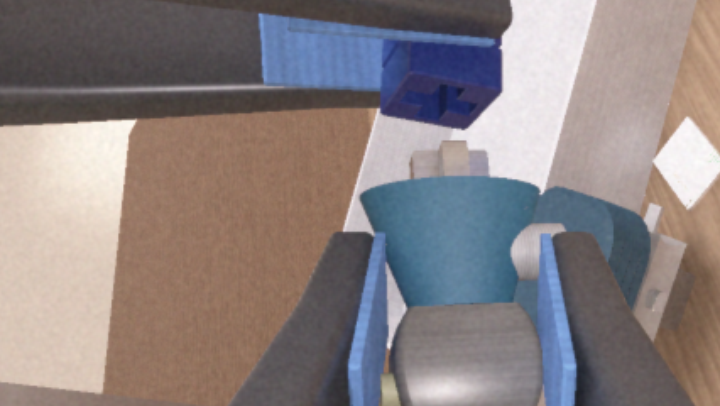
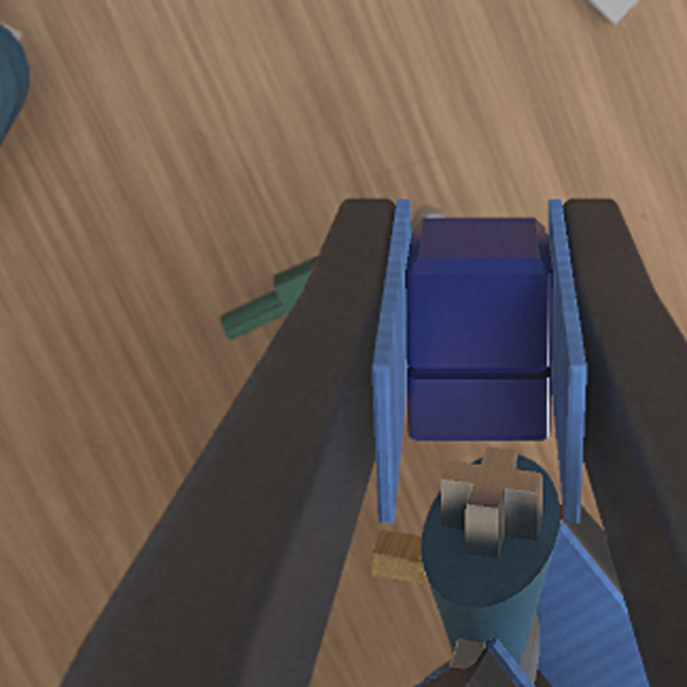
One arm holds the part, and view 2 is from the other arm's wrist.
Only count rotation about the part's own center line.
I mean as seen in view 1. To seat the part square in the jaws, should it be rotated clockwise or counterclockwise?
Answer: Counterclockwise

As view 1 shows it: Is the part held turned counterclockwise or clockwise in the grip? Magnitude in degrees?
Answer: Clockwise, 10 degrees
